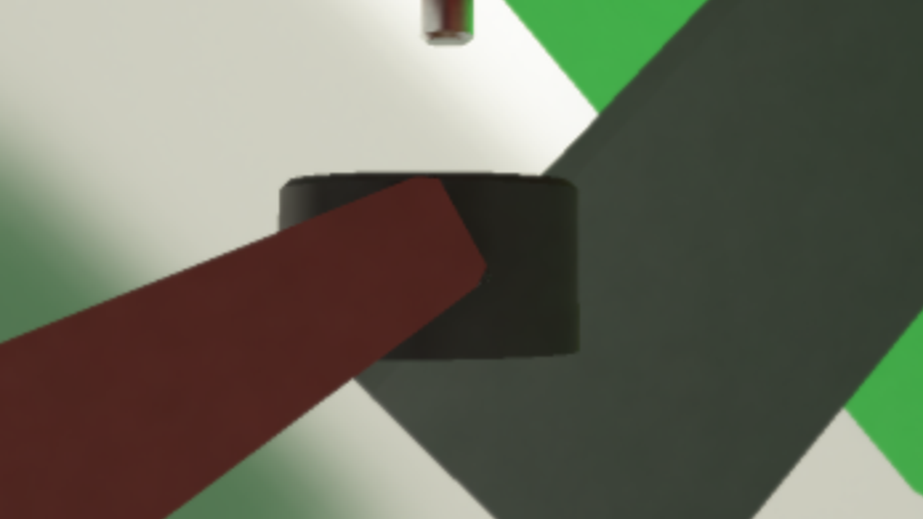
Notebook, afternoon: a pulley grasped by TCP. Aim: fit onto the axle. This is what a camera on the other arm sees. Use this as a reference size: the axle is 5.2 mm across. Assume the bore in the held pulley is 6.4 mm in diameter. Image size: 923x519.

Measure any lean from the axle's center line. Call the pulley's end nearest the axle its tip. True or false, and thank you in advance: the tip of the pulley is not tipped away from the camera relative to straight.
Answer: True
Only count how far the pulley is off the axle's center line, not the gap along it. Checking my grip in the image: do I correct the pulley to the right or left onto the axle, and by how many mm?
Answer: Right, 1.2 mm
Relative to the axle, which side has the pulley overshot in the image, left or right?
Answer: Left
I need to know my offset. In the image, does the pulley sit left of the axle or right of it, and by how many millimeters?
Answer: Left of it, 1.2 mm
